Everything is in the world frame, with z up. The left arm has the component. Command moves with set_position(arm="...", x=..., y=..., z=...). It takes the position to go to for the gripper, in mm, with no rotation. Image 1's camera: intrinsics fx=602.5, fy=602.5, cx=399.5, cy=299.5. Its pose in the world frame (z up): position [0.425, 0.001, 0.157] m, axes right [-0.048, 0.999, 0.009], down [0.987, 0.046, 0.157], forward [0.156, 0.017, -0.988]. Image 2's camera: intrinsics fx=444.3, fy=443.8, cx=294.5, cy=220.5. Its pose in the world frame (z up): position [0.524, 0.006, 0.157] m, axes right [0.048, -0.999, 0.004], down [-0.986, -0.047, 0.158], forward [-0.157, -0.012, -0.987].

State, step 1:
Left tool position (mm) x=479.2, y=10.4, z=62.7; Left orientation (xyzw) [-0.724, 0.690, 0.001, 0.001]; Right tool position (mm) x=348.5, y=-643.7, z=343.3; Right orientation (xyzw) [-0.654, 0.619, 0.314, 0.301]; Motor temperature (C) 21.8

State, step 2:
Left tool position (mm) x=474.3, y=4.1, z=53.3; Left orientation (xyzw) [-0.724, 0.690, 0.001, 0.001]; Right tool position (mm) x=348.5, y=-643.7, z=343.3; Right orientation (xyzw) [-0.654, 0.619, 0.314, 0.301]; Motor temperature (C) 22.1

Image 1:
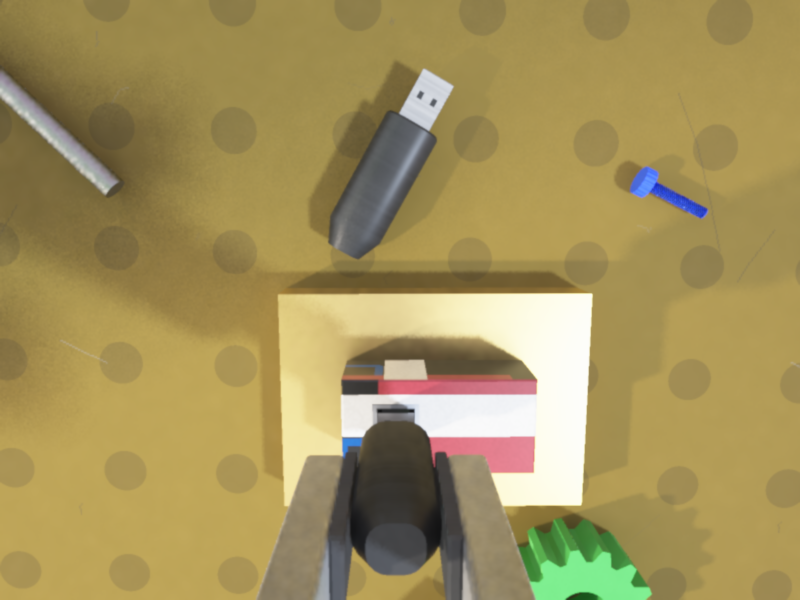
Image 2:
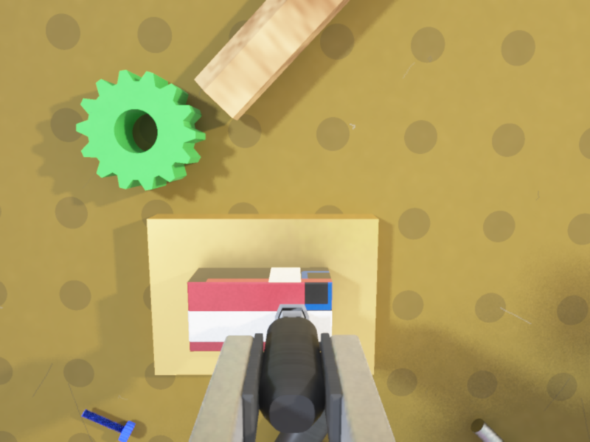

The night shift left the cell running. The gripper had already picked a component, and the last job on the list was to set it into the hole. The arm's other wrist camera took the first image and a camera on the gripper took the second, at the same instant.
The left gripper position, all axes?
x=474.3, y=4.1, z=53.3
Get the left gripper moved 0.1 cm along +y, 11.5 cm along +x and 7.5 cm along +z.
set_position(arm="left", x=589.3, y=5.1, z=128.3)
